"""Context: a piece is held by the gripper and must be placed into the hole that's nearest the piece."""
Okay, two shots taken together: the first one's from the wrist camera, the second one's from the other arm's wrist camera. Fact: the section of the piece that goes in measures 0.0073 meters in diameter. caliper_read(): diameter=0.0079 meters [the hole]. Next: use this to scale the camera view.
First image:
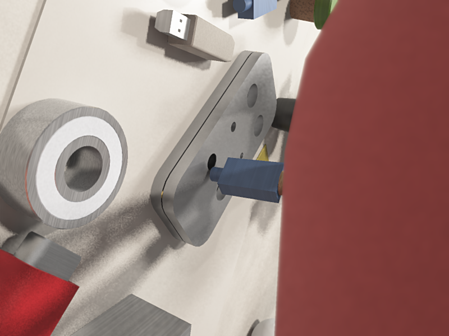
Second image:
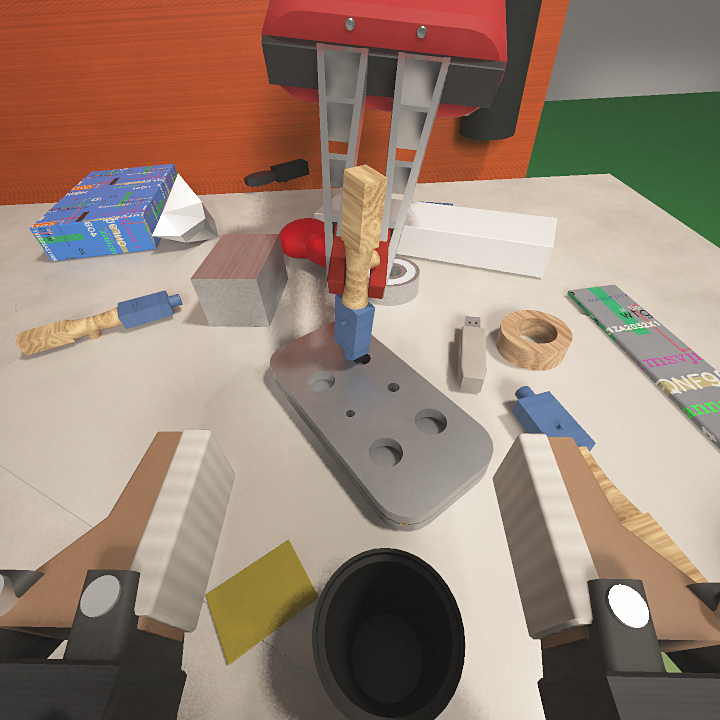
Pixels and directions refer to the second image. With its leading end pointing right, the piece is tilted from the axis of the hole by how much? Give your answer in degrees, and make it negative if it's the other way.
-7
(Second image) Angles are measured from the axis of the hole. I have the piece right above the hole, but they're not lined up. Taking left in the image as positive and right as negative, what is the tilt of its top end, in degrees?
-7°
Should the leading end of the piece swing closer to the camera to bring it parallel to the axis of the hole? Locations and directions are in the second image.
Yes
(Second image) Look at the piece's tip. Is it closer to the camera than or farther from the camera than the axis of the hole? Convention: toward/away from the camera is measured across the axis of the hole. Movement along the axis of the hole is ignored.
Farther
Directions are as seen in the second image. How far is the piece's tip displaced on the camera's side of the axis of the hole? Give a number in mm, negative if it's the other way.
-1.4
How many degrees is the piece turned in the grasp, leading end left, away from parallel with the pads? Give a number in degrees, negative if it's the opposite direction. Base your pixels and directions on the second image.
0
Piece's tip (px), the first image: (212, 174)
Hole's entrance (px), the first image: (212, 161)
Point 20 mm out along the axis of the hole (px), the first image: (248, 172)
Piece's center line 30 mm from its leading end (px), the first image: (271, 181)
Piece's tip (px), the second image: (350, 355)
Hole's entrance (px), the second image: (362, 358)
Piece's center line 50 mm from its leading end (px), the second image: (357, 270)
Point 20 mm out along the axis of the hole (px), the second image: (360, 327)
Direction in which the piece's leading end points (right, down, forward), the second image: [-0.07, 0.66, 0.75]
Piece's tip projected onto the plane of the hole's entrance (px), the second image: (350, 357)
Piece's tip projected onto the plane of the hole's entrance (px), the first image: (209, 173)
